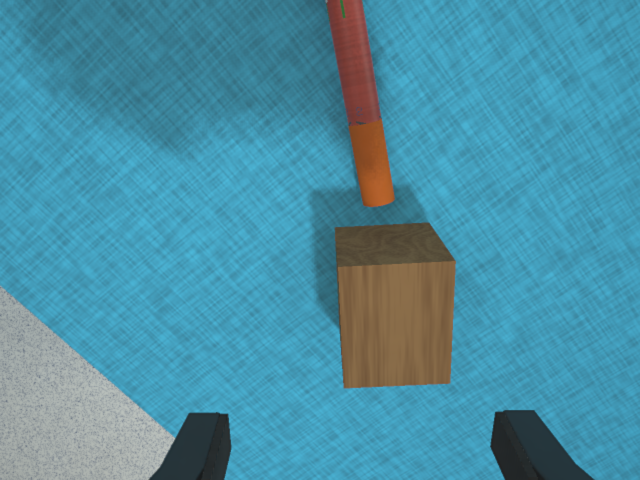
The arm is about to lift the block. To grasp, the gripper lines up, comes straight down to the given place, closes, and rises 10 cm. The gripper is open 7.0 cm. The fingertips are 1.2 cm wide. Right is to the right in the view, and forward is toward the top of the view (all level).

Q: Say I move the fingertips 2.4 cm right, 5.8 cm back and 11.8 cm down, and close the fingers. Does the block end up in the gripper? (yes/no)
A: no

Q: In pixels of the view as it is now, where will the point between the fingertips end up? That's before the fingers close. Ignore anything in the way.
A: (384, 358)

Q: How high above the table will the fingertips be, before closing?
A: 2.0 cm

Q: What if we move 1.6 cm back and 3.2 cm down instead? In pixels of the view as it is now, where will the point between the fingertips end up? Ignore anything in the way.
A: (352, 400)

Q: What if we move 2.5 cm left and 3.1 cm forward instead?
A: (261, 329)
